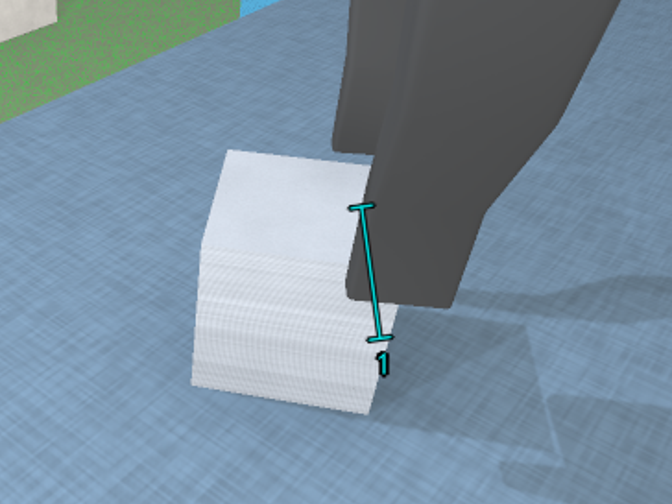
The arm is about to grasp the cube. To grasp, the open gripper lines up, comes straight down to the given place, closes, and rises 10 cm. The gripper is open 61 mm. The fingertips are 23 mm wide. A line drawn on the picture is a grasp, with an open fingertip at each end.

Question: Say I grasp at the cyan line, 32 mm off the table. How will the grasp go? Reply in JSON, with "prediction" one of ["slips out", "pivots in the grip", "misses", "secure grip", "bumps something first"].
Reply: {"prediction": "secure grip"}
